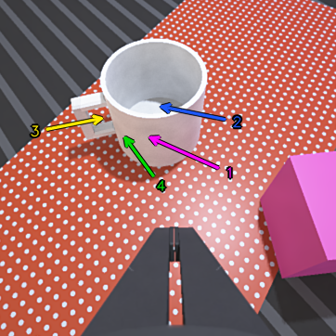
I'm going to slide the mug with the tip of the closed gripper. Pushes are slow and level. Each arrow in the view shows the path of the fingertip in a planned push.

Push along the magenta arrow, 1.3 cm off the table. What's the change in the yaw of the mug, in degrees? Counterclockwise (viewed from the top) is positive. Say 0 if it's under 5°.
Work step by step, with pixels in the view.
The push goes from (217, 167) to (150, 137).
In the view, it goes mostly left.
The center of mass is at (151, 111). Projected to the push's height, it's at (152, 123).
The push's line passes below the center of mass.
Pushing left, below the center of mass, turns it clockwise.
Answer: -25
